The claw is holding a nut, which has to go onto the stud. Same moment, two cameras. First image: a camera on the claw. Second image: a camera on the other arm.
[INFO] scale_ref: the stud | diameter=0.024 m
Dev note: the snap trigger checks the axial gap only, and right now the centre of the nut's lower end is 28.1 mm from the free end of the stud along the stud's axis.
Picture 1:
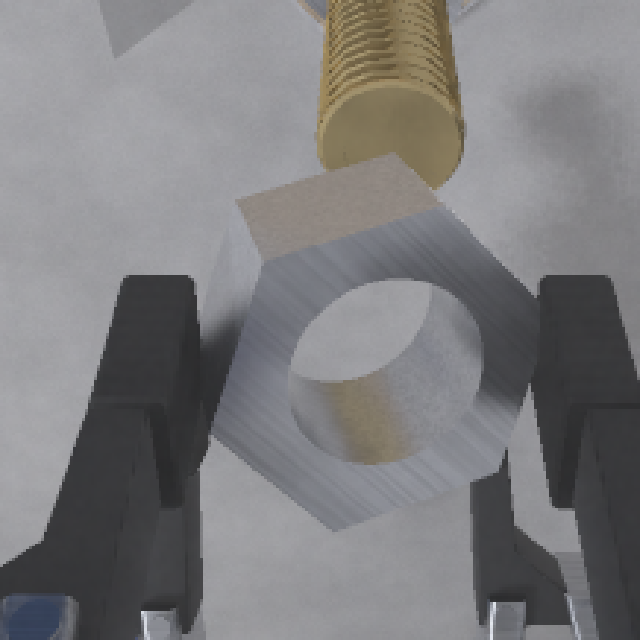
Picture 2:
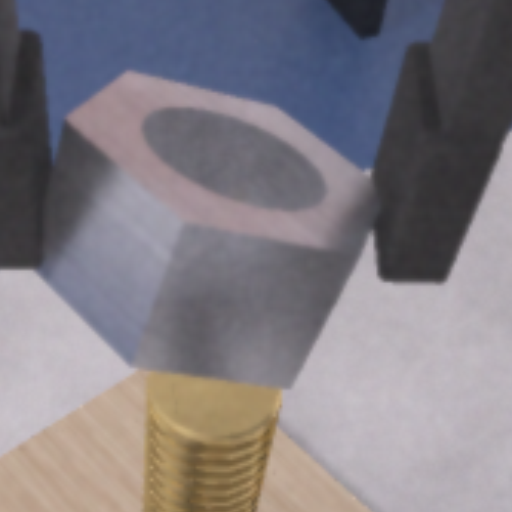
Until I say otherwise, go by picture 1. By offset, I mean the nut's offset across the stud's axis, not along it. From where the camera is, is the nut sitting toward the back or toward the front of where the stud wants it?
back
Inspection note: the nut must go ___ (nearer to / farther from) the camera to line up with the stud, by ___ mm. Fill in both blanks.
Nearer to, 7 mm
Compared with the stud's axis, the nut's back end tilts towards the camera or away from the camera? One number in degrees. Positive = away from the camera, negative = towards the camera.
-14
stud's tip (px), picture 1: (391, 146)
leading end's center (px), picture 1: (345, 300)
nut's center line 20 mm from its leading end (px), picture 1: (386, 371)
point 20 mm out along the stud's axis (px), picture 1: (393, 222)
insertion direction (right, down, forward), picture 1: [0.00, -0.48, 0.88]
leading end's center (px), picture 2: (183, 293)
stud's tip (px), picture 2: (215, 384)
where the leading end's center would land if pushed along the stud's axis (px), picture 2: (174, 416)
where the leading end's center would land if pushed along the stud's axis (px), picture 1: (348, 185)
